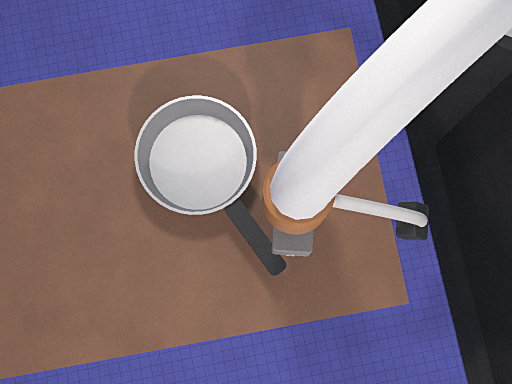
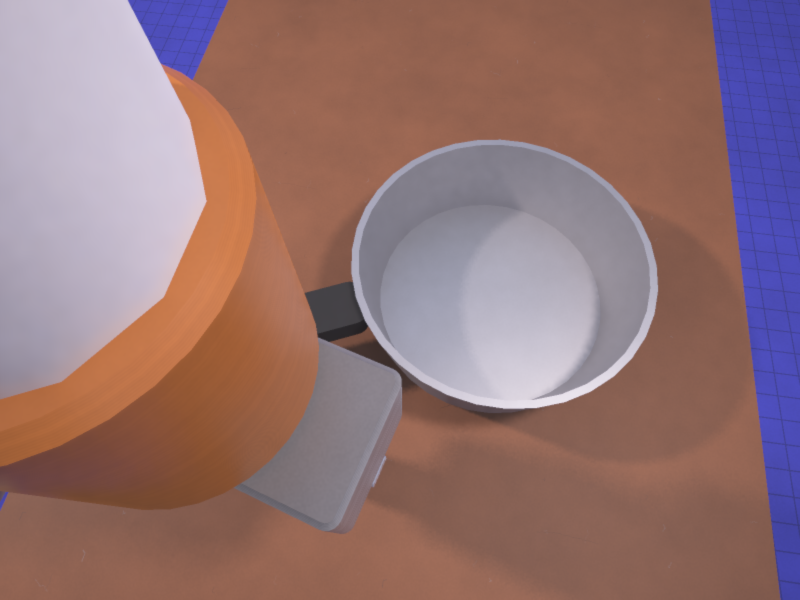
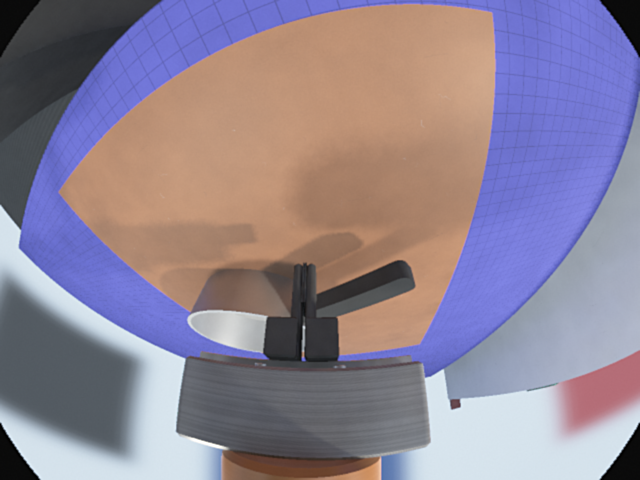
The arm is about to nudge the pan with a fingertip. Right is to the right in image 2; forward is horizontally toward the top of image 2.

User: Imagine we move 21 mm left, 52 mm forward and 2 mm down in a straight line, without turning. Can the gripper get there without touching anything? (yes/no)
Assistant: no
